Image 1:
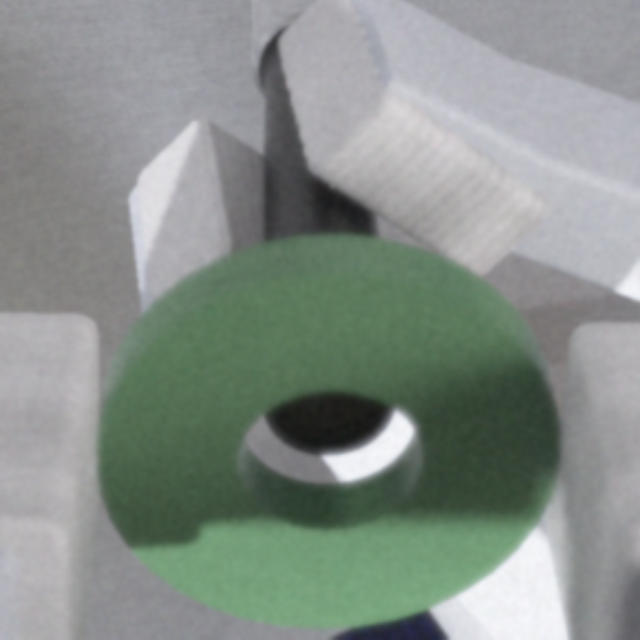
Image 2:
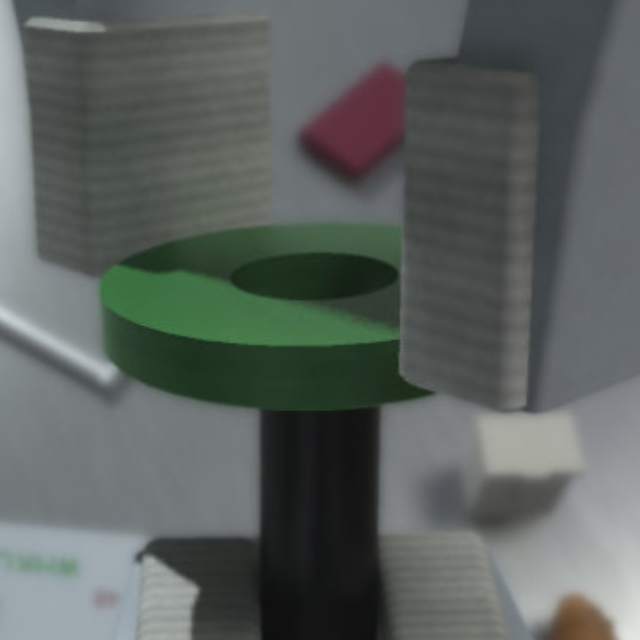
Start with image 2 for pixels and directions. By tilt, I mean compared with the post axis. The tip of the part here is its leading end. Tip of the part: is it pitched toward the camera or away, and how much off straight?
Away, 2°
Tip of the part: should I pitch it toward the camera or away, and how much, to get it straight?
Toward, 2°
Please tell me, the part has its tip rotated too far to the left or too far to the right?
Too far to the right.
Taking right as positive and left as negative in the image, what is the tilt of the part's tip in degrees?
2°
